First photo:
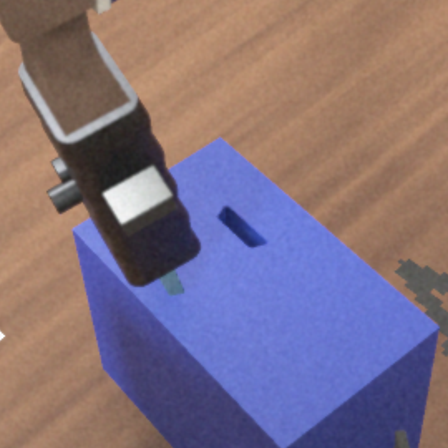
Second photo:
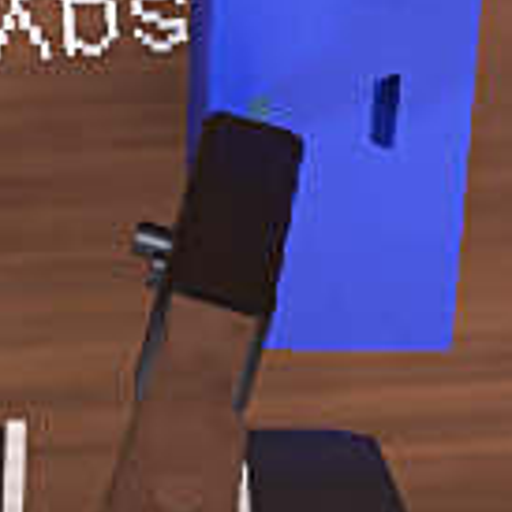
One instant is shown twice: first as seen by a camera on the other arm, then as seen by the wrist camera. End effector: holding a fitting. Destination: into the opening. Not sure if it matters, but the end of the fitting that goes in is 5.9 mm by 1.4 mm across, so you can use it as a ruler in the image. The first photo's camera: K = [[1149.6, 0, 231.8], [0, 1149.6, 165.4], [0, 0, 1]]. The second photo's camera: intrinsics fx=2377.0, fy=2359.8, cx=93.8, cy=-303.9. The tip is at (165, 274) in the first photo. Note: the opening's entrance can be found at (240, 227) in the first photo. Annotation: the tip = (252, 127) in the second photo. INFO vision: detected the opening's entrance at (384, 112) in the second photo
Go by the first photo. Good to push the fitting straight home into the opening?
No. Swing the fitting's tail end 9 deg right and 5 deg away from the camera, pivoting on its tip. Roll it 11 deg counterclockwise, as seen from its tail end. Move the fitting 7.5 mm right and 5.8 mm away from the camera. Then push it straight in.
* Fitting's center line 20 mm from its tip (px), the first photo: (105, 146)
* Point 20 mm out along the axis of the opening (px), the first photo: (233, 77)
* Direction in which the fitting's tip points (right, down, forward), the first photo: [0.19, 0.58, 0.79]
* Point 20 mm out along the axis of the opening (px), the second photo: (422, 280)
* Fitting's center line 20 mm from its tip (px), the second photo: (216, 288)
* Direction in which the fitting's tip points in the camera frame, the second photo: [0.18, -0.34, 0.92]
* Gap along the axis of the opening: 1.3 mm
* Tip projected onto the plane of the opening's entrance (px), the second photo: (251, 117)
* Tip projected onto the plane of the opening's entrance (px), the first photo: (166, 282)
